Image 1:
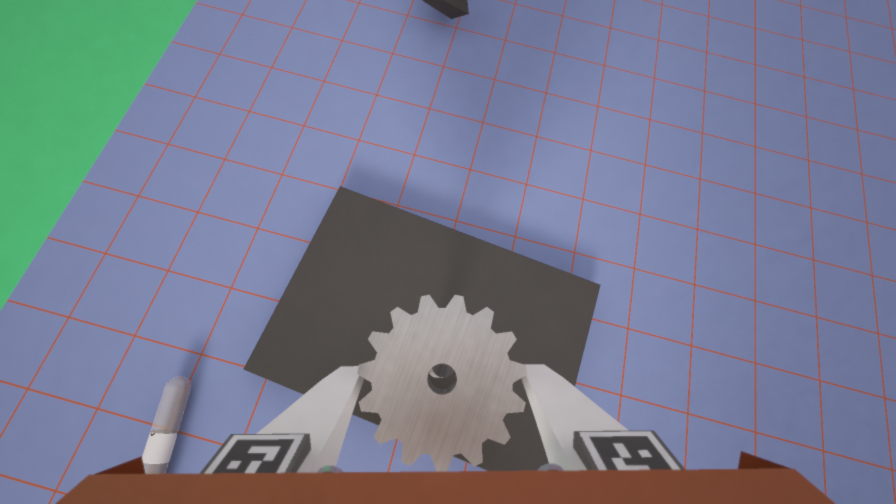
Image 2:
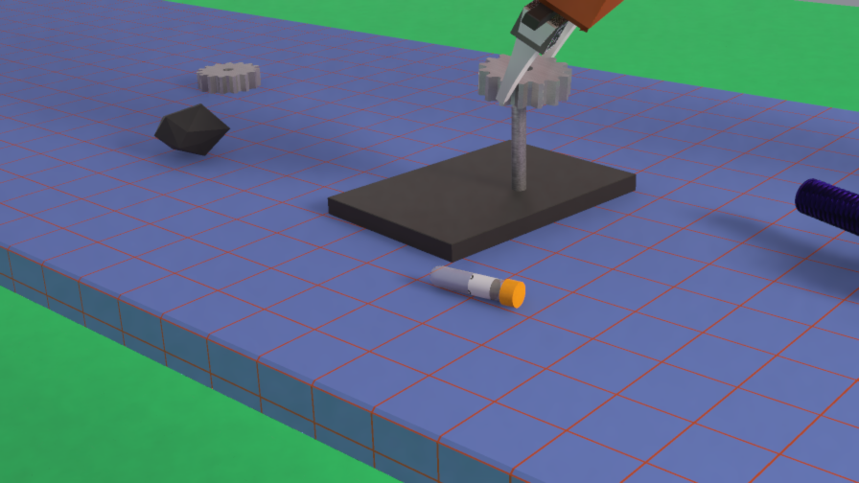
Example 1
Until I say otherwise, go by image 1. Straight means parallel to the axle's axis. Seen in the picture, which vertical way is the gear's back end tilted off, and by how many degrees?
Down, 5°
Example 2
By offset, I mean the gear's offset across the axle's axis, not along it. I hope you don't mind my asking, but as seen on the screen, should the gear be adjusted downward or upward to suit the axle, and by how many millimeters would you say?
Upward, 3.3 mm
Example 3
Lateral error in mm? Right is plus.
-0.9 mm
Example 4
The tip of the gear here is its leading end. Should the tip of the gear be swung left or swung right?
It should be swung left.
